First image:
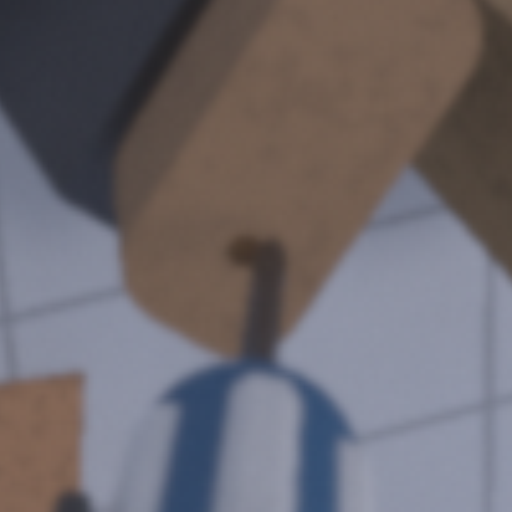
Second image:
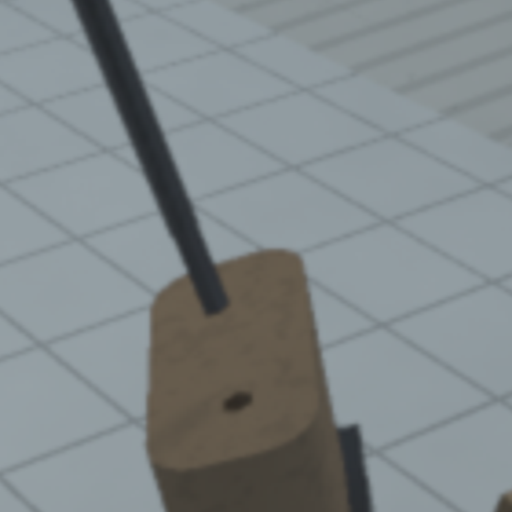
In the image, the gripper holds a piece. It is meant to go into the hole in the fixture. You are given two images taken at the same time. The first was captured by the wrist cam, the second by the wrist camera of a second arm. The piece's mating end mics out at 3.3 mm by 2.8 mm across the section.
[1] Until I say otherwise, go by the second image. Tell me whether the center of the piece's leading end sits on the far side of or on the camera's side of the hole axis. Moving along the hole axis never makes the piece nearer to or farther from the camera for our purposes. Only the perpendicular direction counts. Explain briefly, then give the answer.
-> The second image: leading end at x=217, y=308, hole at x=237, y=401
The first image: leading end at x=270, y=253, hole at x=244, y=251
Let g be the gap along the axis, d the offset away from the second image's camera, and s the offset to the right in the second image
s ≈ 0.3 mm
In the second image it looks 10.2 mm out along the axis: 0.84 g + 0.54 d = 10.2
In the first image it looks 0.6 mm out along the axis: 0.32 g - 0.77 d + 0.56 s = 0.6
Solving: g = 9.9 mm, d = 3.5 mm
Final answer: far side
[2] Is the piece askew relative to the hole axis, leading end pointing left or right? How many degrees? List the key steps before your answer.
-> Leading end at x=217, y=308
30 mm back along its center line: x=108, y=44
If it were straight, that would be at x=147, y=31
The difference has a component of 42.0 px left
At about 11.03 px/mm, that's 42.0 / 11.03 = 3.8 mm
Its rear end leans asin(3.8 / 30) = 7° that way, so its leading end points right
Final answer: 7° right
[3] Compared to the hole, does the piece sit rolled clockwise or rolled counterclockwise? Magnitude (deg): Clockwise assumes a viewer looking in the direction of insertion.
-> Can't tell exactly from this view: probably between 2° clockwise and 35° counterclockwise. I'd look again from closer, or from another side.
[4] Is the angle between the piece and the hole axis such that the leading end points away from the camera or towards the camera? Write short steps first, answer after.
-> If it were straight, the piece would be seen about 61° from end-on
It's seen about 64° from end-on
Its rear end leans 64 - 61 = 3° away from the camera, so its leading end points towards the camera
Final answer: towards
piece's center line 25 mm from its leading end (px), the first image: x=263, y=318
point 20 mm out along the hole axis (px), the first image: x=256, y=322
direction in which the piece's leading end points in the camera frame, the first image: [0.07, -0.36, 0.93]
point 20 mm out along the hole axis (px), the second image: x=196, y=240
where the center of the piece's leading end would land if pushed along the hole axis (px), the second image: x=236, y=383
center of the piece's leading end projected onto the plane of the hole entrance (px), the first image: x=264, y=220
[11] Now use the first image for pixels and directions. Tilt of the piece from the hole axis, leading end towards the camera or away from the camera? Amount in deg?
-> 7° away
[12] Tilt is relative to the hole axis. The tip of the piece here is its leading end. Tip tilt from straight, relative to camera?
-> 7° away from the camera.
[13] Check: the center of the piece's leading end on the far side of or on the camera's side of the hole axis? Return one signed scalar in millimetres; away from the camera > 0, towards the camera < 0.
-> -2.7
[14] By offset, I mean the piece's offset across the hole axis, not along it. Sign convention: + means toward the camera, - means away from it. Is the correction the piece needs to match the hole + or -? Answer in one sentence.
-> The correction is -.
